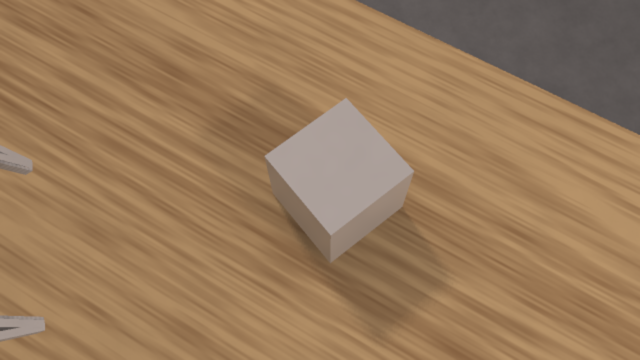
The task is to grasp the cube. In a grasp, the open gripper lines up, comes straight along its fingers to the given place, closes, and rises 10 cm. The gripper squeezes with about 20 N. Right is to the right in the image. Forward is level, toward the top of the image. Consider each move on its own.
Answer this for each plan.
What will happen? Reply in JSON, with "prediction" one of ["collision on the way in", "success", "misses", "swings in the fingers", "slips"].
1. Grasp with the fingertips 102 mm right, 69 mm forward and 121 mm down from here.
{"prediction": "slips"}
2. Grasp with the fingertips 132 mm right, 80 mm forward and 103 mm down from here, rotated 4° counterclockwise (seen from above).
{"prediction": "collision on the way in"}
